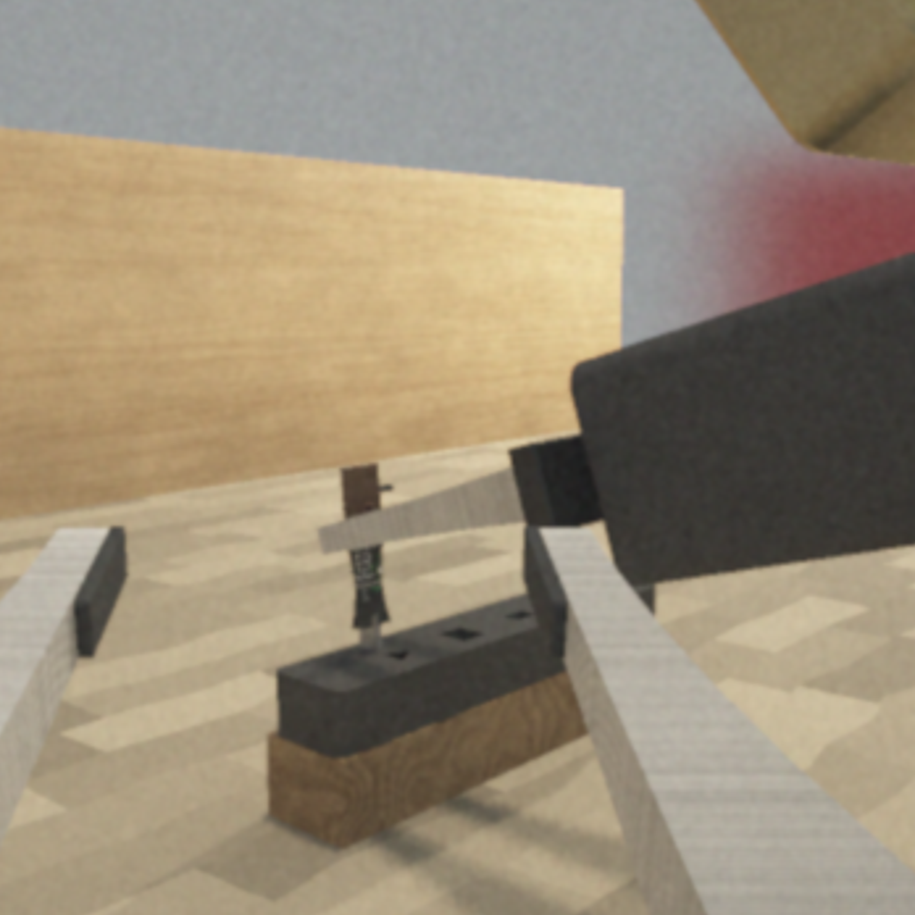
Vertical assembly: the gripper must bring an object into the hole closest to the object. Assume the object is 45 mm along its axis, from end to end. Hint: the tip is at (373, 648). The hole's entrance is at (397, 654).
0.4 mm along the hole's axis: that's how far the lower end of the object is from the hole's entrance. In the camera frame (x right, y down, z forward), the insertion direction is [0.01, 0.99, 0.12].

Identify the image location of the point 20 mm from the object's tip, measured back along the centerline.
(367, 568)
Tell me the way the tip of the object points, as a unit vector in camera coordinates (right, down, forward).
[0.08, 0.99, 0.06]
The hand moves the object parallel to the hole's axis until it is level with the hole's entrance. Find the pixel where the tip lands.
(373, 649)
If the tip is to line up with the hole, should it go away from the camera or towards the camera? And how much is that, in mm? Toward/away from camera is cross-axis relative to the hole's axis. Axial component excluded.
4.2 mm towards
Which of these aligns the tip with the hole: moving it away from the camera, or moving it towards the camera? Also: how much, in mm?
4.2 mm towards
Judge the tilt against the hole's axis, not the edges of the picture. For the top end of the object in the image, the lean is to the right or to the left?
left
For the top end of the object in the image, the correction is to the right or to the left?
right
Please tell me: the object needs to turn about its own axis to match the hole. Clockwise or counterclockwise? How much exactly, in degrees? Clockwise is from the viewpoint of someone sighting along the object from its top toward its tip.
Hard to tell from this view: probably between 19 degrees clockwise and 33 degrees counterclockwise. A closer look or another angle would help.
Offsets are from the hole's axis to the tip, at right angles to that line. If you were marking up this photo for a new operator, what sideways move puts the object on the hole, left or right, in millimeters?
Right, 5.9 mm
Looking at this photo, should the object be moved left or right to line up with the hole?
It should be moved right.
